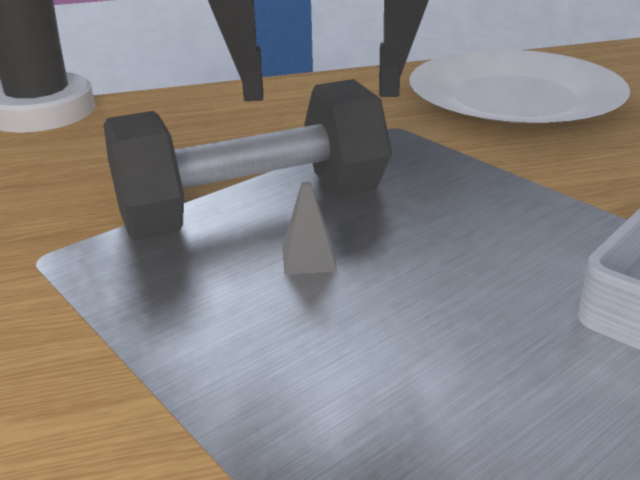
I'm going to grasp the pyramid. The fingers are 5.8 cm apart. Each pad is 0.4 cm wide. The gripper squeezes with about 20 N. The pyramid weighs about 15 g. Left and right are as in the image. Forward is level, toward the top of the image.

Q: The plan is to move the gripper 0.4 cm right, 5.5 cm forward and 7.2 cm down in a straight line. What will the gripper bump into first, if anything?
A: Nothing
